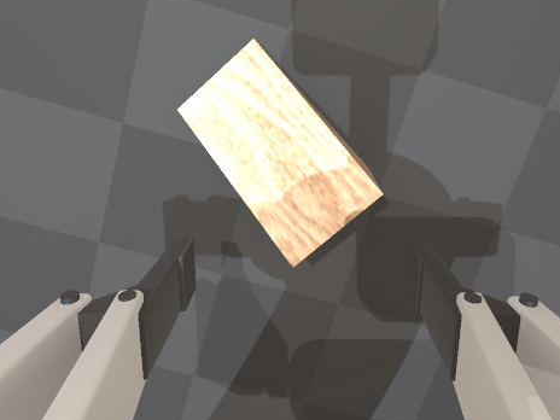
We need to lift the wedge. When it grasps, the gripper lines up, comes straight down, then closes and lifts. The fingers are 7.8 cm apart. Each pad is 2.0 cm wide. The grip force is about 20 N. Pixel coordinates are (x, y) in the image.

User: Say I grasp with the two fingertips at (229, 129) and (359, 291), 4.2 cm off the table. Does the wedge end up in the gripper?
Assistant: No.
